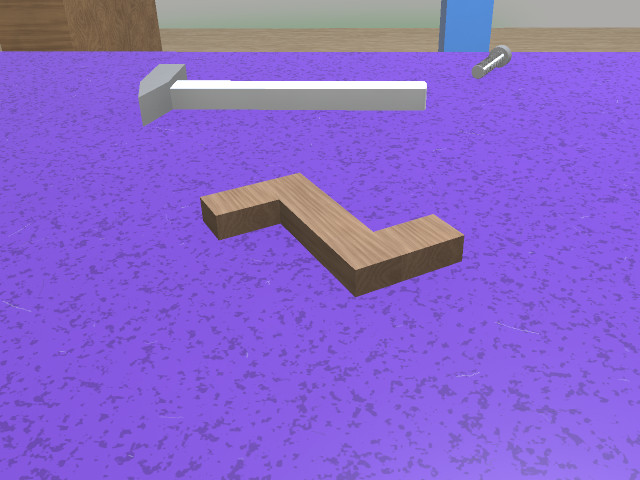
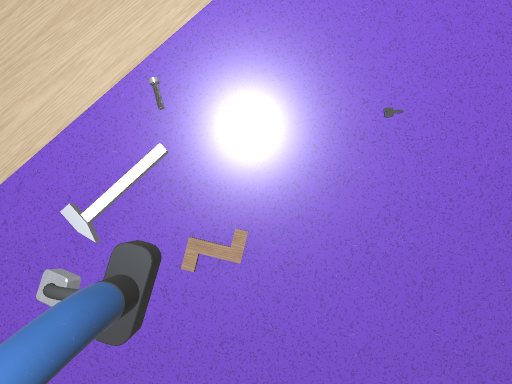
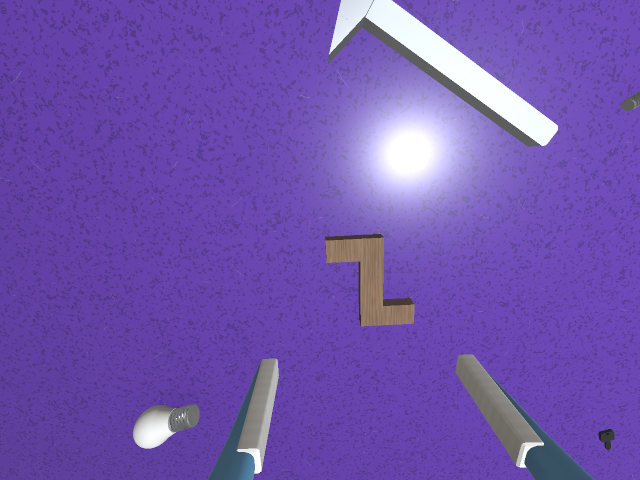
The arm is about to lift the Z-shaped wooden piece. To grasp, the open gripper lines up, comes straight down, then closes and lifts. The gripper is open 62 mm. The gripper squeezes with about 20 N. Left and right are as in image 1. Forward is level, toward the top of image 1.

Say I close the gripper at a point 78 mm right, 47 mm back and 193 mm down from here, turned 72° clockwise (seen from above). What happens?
A finger hits the Z-shaped wooden piece on the way in.
